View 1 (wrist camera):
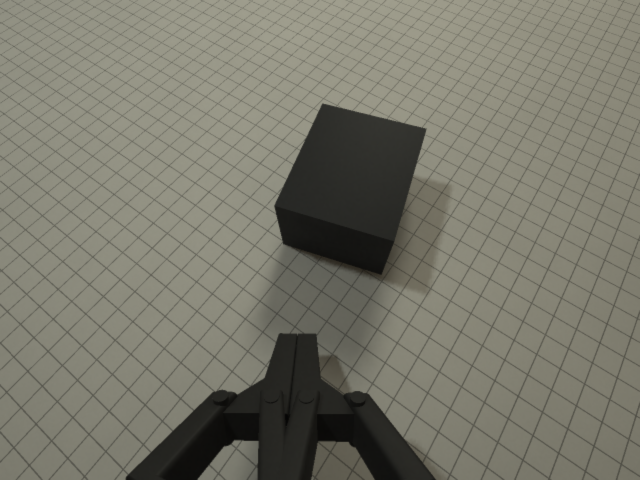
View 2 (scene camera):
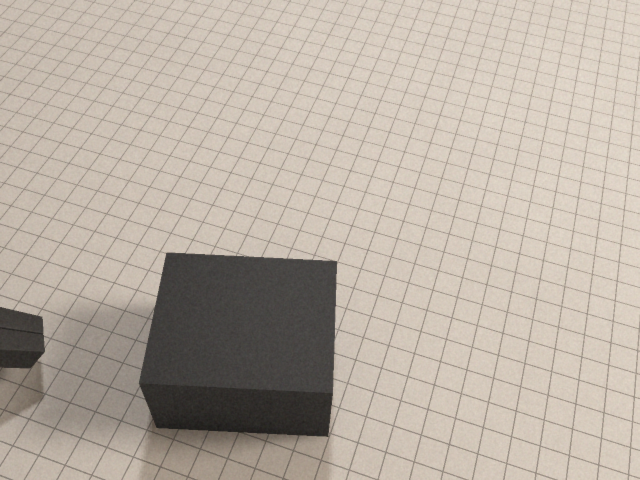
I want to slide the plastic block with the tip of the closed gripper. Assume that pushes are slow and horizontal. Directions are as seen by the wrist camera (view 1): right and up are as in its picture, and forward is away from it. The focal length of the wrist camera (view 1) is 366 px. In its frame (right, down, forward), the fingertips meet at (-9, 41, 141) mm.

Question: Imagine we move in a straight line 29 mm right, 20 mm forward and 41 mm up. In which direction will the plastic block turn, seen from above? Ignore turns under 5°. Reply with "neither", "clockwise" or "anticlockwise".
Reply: anticlockwise

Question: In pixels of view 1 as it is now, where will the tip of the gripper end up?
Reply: (367, 238)
